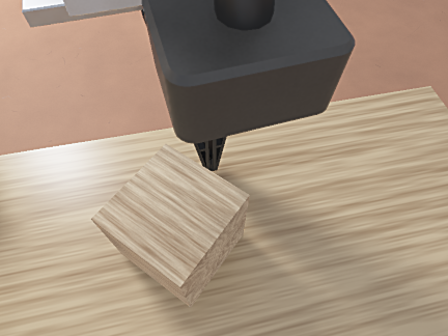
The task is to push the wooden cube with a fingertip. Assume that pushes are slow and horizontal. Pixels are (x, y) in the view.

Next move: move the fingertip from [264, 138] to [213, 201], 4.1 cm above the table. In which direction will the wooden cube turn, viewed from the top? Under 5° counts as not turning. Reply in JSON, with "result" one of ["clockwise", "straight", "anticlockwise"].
{"result": "clockwise"}
